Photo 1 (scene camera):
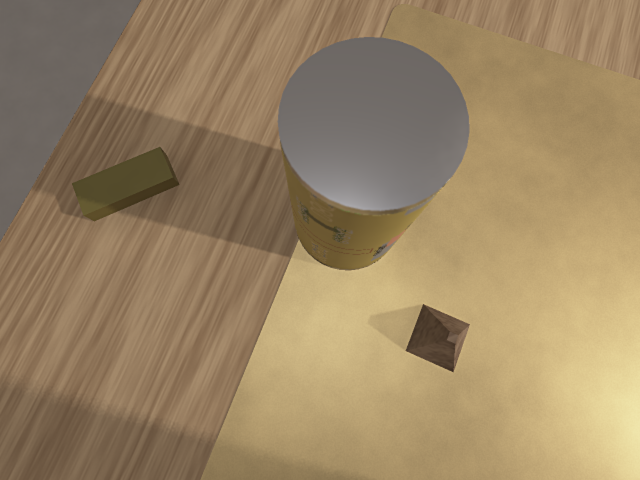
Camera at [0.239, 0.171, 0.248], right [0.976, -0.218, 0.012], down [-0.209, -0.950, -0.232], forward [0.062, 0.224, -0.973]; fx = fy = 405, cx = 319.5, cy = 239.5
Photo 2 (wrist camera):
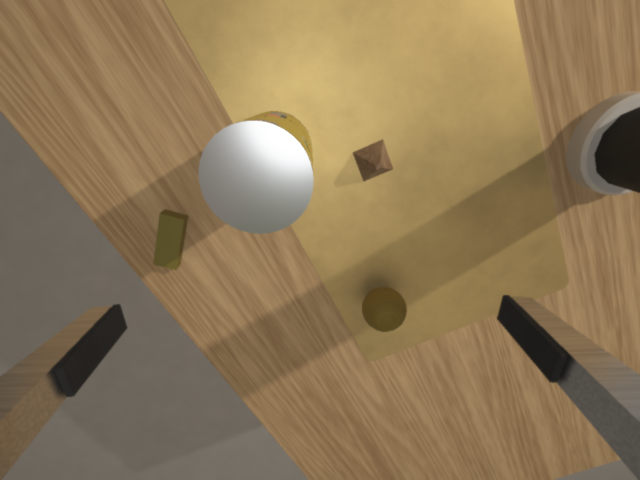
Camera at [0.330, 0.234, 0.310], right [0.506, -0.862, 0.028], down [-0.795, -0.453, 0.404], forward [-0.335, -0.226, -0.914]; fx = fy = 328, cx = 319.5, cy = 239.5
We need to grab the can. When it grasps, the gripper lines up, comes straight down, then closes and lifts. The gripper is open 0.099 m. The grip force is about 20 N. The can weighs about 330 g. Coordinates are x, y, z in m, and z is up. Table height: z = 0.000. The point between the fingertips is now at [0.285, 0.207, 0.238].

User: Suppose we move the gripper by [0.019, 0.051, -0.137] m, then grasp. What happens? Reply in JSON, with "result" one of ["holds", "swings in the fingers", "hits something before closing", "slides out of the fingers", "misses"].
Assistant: {"result": "slides out of the fingers"}

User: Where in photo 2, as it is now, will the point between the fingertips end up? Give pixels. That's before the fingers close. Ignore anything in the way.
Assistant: [252, 114]

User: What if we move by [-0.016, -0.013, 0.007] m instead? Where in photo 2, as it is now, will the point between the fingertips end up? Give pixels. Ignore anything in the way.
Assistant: [327, 389]

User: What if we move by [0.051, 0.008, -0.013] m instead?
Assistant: [390, 115]

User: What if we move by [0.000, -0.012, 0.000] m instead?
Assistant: [352, 329]

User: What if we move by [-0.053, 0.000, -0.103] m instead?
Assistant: [268, 272]

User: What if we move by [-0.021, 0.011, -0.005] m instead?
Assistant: [245, 336]

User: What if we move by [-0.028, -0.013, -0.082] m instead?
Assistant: [308, 266]

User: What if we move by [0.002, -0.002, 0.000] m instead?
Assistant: [324, 309]
